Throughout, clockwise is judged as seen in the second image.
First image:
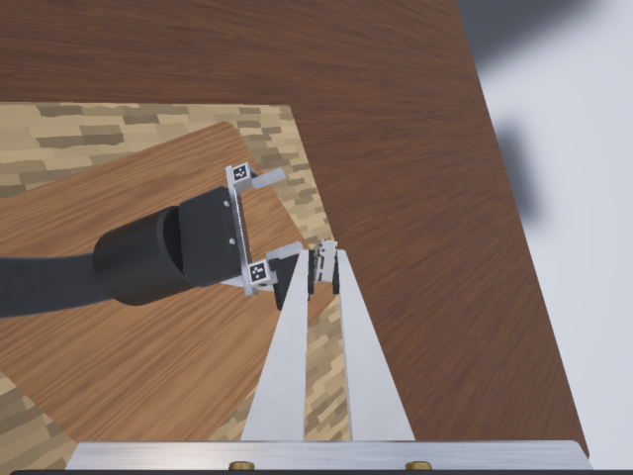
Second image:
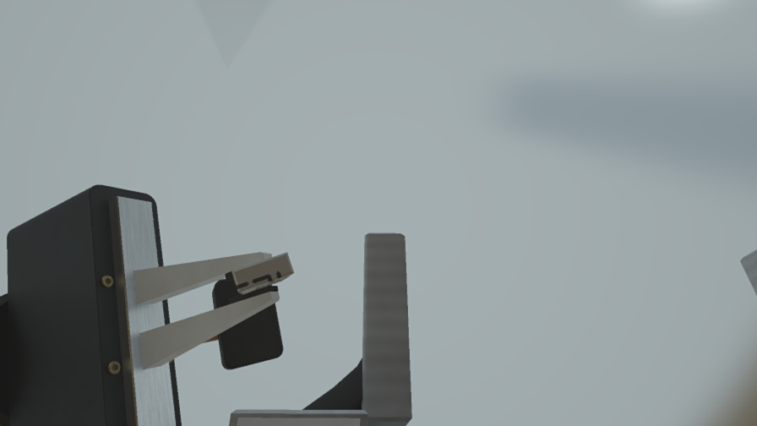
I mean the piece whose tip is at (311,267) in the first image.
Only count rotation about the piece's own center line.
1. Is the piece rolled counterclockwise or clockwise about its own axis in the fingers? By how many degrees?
8 degrees counterclockwise
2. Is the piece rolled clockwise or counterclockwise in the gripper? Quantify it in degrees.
8 degrees counterclockwise
